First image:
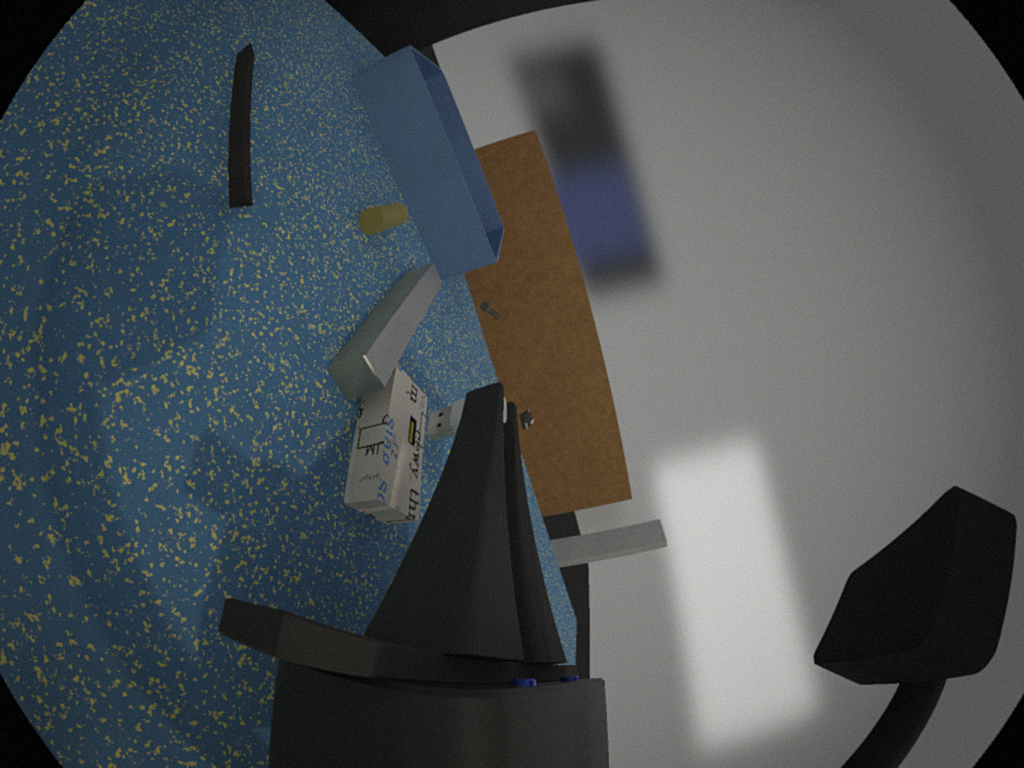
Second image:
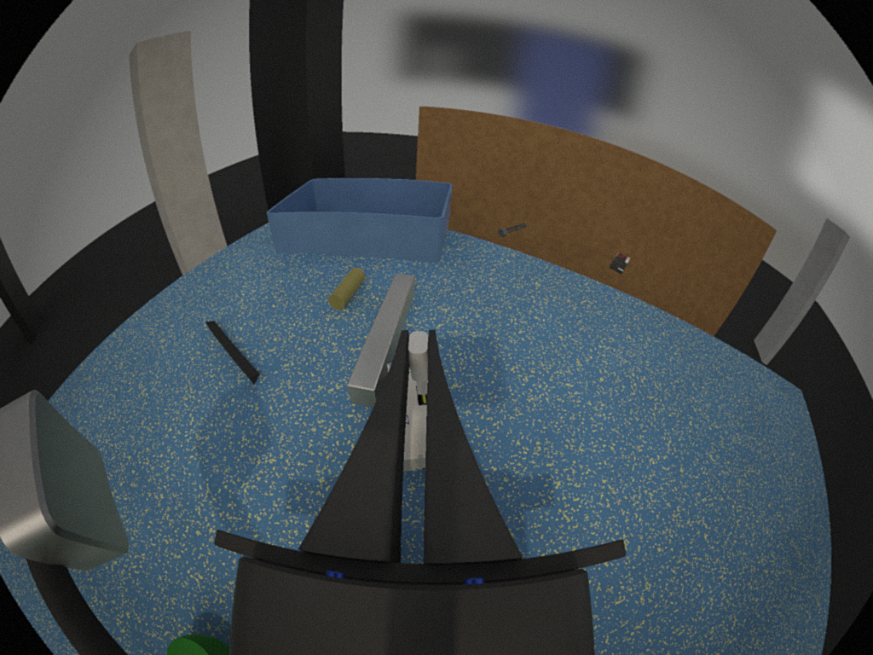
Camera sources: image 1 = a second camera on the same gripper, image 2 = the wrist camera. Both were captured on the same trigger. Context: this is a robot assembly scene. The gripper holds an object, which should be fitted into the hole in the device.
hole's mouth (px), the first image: (412, 430)
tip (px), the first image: (431, 426)
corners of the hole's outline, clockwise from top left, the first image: (410, 414), (416, 420), (414, 447), (407, 441)
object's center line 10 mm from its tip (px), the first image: (452, 420)
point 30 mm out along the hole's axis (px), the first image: (479, 415)
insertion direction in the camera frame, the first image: [-0.95, 0.23, 0.21]
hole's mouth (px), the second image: (422, 394)
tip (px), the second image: (422, 384)
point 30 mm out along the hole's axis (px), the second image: (423, 357)
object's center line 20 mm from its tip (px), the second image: (420, 359)
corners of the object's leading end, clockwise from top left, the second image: (418, 375), (427, 375), (426, 394), (417, 394)
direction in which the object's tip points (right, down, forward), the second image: [0.01, 0.69, 0.72]
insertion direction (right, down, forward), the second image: [-0.07, 0.70, 0.71]
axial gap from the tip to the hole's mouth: 9 mm
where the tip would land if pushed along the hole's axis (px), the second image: (422, 394)
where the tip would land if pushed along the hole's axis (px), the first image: (412, 430)

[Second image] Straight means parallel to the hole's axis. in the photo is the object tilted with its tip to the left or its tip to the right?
right

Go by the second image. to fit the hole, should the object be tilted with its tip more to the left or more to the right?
left

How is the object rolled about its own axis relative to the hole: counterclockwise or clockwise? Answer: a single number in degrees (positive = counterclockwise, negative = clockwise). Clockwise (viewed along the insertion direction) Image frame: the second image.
-8.8

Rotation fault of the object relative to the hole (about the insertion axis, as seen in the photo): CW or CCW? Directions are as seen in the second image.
CW

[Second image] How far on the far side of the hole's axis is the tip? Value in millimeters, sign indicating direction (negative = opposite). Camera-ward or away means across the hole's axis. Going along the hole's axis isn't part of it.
0

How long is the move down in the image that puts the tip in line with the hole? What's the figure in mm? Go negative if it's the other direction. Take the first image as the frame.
0
